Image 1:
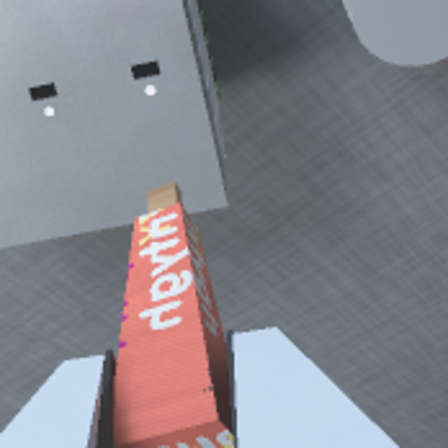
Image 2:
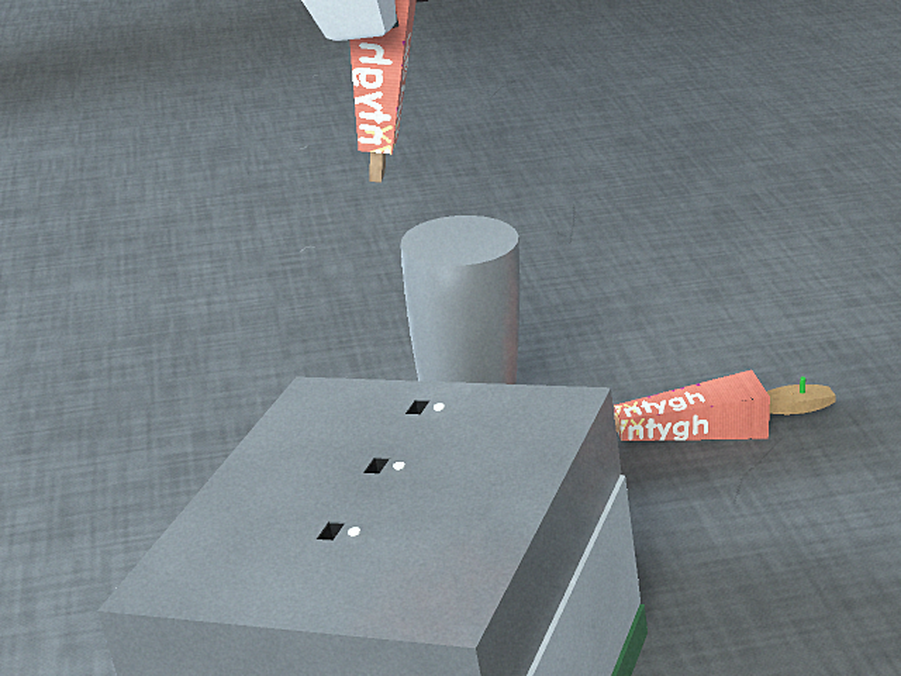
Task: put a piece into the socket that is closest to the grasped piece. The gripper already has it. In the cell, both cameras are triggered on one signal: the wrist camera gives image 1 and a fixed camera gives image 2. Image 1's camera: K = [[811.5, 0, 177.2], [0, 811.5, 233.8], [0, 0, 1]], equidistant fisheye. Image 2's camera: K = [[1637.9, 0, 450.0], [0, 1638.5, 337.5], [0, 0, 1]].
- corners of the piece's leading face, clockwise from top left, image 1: (147, 191), (174, 180), (181, 190), (153, 200)
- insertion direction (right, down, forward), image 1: [-0.01, -0.60, 0.80]
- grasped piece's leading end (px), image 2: (377, 177)
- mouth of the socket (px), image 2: (417, 406)
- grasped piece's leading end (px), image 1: (164, 190)
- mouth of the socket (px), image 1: (145, 70)
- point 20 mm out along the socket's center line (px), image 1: (143, 119)
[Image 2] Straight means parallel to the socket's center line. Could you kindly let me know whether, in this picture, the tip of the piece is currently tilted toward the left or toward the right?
The tip is tilted toward the left.
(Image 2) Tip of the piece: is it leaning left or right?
Left.
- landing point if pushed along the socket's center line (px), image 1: (164, 59)
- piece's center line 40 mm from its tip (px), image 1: (181, 439)
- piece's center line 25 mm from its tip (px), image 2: (381, 45)
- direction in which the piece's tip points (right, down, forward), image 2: [-0.05, 0.86, 0.51]
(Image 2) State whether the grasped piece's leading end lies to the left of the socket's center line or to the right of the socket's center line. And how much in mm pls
right, 0.4 mm
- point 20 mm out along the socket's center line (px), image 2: (400, 313)
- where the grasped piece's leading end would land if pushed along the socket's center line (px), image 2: (417, 396)
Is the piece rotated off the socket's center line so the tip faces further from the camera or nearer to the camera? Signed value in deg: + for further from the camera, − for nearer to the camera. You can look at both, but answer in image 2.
+5.2
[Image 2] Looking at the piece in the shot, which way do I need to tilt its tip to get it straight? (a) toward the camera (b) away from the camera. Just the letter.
a
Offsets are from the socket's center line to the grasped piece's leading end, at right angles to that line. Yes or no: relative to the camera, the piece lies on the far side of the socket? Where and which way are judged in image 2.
Yes
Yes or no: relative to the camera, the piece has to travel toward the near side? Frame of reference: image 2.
Yes
